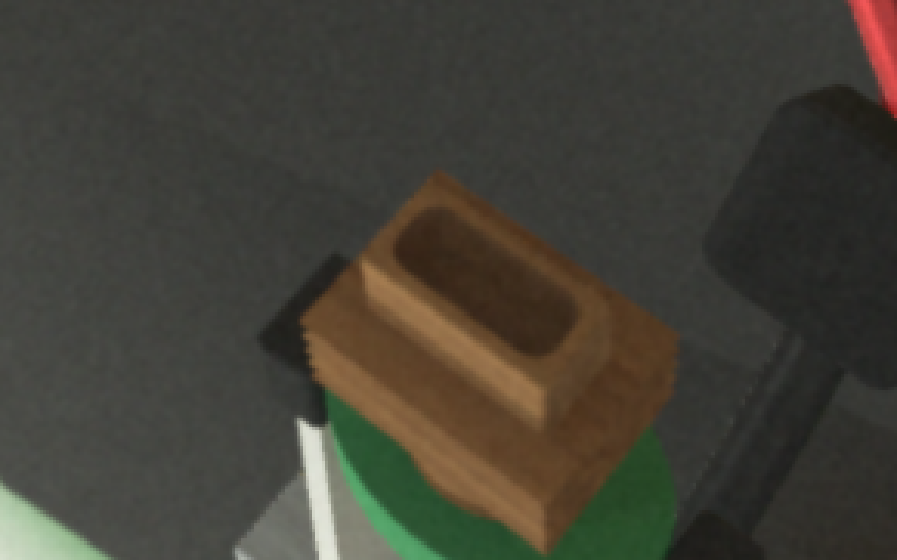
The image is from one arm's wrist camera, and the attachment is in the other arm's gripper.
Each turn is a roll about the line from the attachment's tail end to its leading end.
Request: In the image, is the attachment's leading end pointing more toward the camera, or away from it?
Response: toward
